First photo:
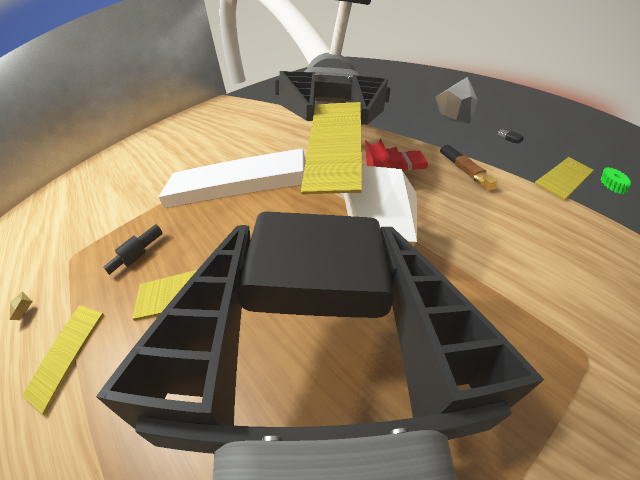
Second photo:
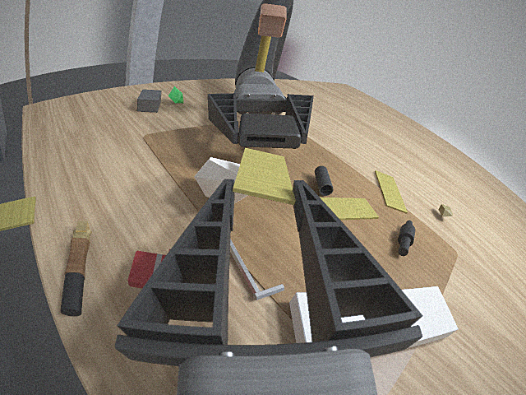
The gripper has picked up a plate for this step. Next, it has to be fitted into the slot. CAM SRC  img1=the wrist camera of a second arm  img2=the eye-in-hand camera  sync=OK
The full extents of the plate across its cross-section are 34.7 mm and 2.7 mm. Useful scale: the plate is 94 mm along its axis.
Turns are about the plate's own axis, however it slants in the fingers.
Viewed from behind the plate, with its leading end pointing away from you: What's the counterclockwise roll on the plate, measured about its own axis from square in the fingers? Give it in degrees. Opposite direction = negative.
-11
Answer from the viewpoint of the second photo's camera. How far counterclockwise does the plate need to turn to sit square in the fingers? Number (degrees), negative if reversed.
11
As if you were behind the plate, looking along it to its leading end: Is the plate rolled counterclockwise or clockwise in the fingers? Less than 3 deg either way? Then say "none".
clockwise
